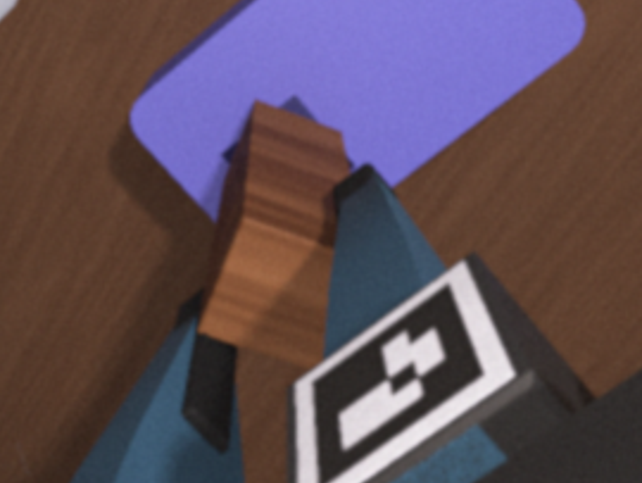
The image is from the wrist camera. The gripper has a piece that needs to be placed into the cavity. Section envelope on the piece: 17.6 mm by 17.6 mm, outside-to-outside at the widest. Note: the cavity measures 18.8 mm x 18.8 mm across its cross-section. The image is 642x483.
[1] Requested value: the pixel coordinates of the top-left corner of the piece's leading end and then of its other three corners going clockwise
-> [255, 98], [341, 130], [307, 211], [223, 180]
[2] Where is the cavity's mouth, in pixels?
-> [288, 160]
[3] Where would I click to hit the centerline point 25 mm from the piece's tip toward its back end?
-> [282, 201]
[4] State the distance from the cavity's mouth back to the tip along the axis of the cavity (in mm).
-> 1.4
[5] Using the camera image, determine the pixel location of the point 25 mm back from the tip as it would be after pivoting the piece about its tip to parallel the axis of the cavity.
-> [282, 201]
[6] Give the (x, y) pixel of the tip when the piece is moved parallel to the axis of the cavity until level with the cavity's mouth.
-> [281, 153]
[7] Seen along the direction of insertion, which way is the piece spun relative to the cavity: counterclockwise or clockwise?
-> It's spun counterclockwise.
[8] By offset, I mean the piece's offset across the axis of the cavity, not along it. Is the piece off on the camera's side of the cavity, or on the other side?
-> the camera's side
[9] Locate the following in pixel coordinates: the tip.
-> [281, 156]
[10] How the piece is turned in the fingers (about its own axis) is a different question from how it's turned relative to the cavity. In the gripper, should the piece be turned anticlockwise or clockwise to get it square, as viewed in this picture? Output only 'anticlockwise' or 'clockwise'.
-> clockwise
